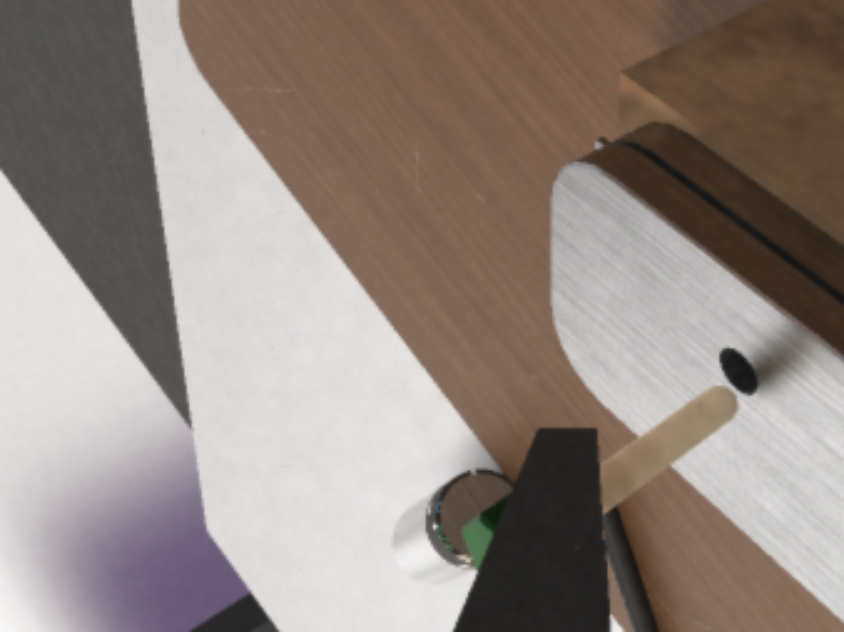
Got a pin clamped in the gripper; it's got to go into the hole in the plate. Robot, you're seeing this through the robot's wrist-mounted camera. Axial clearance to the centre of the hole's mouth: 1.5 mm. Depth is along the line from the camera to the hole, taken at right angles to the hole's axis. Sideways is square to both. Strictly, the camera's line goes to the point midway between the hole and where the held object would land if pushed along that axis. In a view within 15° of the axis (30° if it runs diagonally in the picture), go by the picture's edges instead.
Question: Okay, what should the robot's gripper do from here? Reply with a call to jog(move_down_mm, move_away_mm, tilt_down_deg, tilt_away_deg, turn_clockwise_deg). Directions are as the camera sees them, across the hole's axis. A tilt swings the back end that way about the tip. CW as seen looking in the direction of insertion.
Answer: jog(-2.0, -2.1, -1, 5, 0)

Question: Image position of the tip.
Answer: (731, 395)

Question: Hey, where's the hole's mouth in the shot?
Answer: (738, 371)

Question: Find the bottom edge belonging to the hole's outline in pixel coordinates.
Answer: (753, 393)

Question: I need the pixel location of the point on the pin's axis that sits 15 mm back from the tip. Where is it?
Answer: (644, 458)

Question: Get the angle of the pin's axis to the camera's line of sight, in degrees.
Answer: 55.1

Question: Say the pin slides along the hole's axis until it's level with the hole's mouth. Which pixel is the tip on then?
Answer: (740, 389)

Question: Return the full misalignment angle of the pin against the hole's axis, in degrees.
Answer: 4.8
